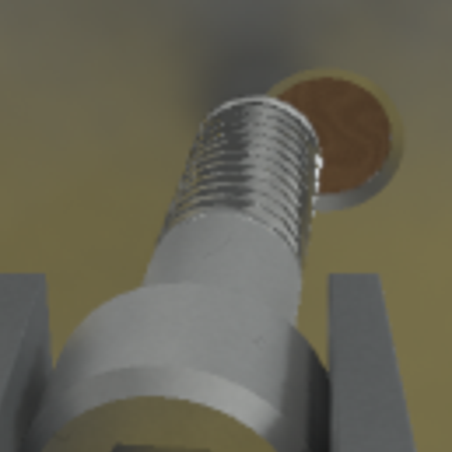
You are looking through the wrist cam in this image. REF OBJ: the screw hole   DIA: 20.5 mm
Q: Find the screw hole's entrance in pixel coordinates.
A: (325, 141)
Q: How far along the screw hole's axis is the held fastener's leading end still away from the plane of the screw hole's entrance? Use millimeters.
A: 2.9 mm
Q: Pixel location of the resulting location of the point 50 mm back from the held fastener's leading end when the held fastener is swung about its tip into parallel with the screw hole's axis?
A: (244, 342)
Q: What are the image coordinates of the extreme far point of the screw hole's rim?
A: (324, 200)
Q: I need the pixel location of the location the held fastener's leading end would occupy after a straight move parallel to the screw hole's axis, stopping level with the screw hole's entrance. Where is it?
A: (258, 143)
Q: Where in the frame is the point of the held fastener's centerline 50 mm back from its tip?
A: (209, 343)
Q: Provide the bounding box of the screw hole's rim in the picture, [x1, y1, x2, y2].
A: [260, 81, 391, 199]
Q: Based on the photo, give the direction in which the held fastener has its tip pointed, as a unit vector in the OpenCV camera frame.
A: [0.08, -0.34, 0.94]
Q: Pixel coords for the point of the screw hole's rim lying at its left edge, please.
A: (259, 140)
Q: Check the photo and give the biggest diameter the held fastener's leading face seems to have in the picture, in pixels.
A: 118 px
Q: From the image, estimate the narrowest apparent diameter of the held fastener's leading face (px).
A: 105 px
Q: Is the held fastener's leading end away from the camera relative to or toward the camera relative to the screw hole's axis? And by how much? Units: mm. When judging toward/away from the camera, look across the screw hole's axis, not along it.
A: Away, 0.5 mm
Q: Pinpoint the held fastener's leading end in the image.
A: (258, 151)
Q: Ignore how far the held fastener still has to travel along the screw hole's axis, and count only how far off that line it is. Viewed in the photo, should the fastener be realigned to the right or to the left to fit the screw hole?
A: Right
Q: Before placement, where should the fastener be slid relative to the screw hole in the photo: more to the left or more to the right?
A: It should be slid more to the right.
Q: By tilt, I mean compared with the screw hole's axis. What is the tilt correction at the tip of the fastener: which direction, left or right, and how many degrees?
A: Left, 5°
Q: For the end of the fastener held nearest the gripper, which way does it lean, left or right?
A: left
